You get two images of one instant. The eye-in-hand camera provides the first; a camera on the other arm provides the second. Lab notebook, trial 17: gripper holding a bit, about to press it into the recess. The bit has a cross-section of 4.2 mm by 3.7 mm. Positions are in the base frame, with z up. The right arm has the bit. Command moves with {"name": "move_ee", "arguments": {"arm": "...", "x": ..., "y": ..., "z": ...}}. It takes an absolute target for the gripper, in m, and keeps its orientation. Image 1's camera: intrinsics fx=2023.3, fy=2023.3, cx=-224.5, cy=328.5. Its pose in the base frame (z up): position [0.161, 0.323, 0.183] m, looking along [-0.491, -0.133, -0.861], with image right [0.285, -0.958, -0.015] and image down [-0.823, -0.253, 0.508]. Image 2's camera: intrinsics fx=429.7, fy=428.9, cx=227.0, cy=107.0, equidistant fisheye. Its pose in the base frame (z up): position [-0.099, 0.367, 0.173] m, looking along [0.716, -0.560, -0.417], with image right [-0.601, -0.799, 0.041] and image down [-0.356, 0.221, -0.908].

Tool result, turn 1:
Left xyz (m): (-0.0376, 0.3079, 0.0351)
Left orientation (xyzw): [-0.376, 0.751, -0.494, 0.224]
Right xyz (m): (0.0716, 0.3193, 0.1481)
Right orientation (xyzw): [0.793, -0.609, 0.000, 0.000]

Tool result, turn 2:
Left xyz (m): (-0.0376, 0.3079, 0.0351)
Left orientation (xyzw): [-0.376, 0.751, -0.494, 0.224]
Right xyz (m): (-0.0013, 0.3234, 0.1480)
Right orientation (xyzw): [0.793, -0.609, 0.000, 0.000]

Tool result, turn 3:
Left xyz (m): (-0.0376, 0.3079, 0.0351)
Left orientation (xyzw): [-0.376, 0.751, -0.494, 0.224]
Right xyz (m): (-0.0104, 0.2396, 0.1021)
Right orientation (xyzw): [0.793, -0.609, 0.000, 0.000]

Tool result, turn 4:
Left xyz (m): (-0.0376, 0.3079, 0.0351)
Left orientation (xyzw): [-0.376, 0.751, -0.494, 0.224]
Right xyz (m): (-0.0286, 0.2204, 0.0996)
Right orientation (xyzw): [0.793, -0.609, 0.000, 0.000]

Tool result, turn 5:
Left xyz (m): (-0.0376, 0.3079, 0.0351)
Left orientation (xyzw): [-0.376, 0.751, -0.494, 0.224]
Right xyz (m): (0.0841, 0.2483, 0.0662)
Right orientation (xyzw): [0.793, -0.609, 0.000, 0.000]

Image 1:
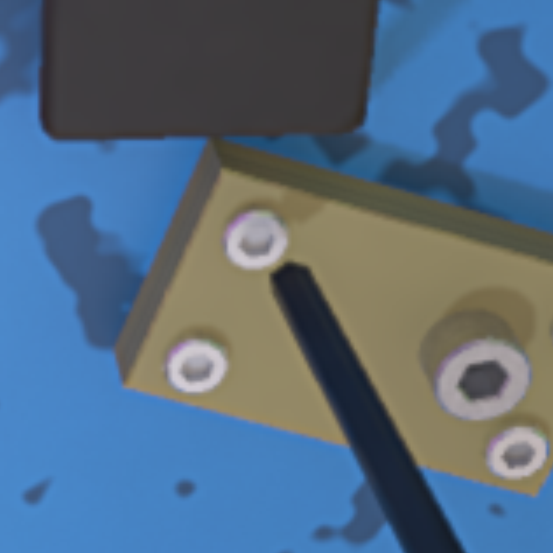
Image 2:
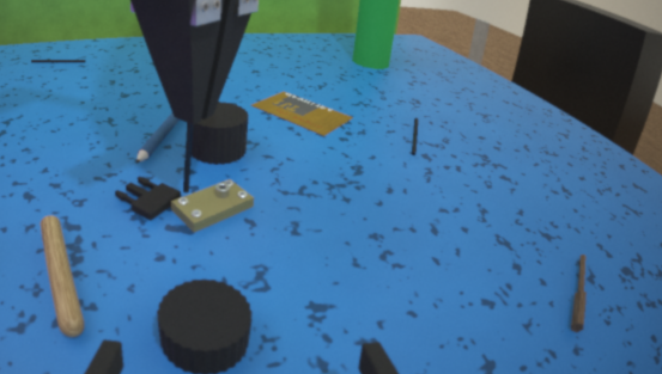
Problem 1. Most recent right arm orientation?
[0.793, -0.609, 0.000, 0.000]

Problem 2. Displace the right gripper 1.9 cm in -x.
{"name": "move_ee", "arguments": {"arm": "right", "x": 0.0651, "y": 0.2483, "z": 0.0662}}

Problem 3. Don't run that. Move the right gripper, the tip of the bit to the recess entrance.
{"name": "move_ee", "arguments": {"arm": "right", "x": 0.0782, "y": 0.2247, "z": 0.0645}}
